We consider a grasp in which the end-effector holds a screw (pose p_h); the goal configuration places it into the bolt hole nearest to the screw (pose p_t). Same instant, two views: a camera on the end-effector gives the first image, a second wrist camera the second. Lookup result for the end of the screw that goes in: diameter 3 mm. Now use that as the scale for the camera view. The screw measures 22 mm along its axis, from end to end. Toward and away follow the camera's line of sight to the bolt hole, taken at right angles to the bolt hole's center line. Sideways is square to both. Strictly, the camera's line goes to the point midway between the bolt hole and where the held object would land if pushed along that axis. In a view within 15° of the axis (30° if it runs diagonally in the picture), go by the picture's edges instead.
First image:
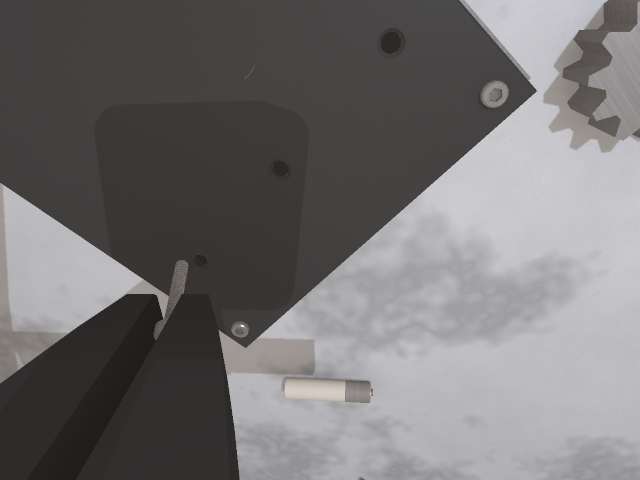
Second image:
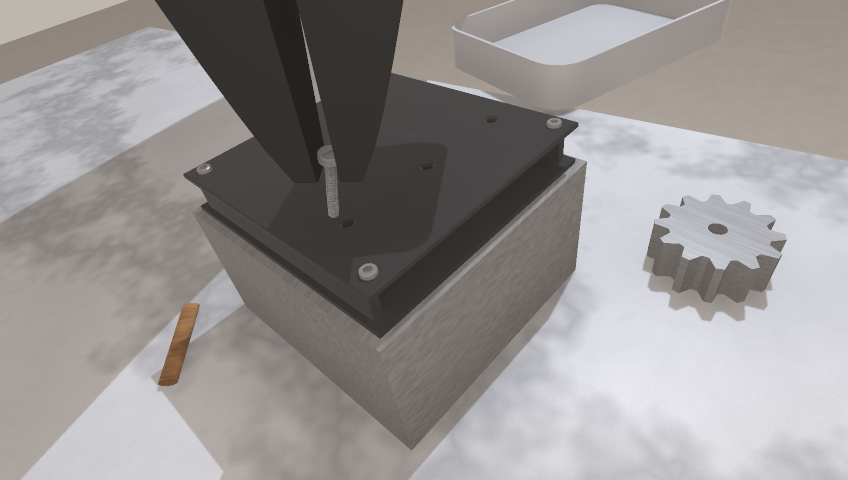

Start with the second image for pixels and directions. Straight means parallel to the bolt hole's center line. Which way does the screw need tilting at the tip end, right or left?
Right
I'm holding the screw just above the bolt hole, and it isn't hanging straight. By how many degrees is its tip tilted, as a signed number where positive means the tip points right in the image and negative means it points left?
-10°
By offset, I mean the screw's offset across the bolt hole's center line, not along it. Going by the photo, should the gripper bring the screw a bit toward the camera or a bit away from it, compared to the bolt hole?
A bit toward the camera, 1.7 mm.
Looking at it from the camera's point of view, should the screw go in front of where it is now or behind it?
front
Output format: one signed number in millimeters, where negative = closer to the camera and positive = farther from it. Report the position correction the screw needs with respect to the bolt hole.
-1.7
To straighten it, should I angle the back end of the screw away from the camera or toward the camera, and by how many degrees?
Away from the camera, 13 degrees
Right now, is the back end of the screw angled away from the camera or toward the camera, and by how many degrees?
Toward the camera, 13 degrees
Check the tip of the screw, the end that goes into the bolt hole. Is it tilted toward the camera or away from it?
Away from it
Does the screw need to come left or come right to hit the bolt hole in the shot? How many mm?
Right, 2.8 mm
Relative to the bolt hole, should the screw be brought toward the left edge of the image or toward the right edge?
It should be brought toward the right edge.
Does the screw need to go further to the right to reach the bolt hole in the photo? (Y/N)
Y
